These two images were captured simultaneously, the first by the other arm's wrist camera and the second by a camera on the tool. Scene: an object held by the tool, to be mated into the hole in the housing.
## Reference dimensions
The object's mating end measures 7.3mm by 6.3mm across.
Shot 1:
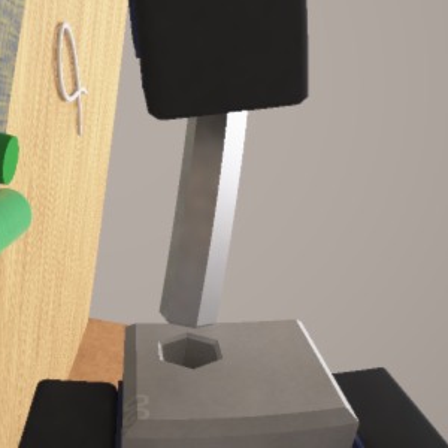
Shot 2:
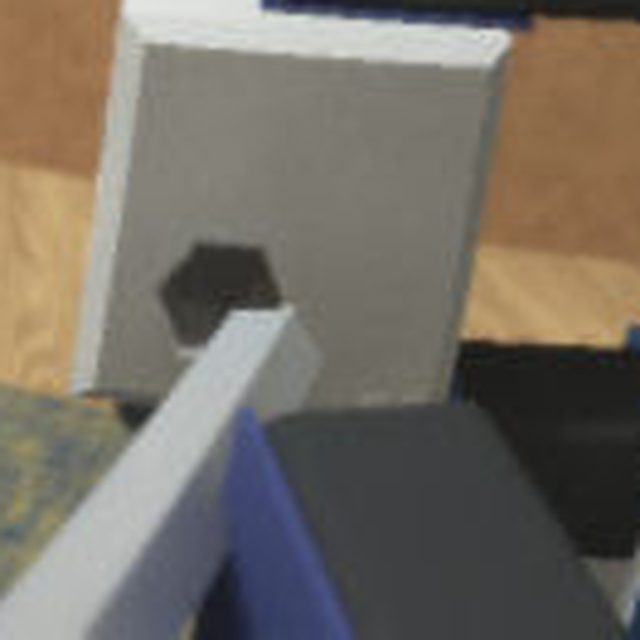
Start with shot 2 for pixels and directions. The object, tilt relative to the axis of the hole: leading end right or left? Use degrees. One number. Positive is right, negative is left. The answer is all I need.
+11
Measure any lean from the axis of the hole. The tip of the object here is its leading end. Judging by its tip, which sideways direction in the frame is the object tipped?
Right
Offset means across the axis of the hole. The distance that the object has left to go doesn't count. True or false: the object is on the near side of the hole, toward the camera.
False
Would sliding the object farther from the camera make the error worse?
Yes
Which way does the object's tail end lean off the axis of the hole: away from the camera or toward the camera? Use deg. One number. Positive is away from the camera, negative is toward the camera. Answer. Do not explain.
-10
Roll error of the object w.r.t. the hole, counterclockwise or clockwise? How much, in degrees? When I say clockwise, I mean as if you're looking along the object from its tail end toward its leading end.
10 degrees counterclockwise
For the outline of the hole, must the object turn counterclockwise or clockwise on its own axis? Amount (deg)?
10 degrees clockwise
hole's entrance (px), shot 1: [189, 349]
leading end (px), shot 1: [186, 320]
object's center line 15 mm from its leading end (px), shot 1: [205, 201]
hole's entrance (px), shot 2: [221, 301]
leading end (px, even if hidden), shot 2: [264, 357]
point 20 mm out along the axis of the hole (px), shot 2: [229, 434]
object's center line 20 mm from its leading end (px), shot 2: [202, 457]
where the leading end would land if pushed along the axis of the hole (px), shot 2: [260, 320]
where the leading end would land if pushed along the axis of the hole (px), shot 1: [182, 360]
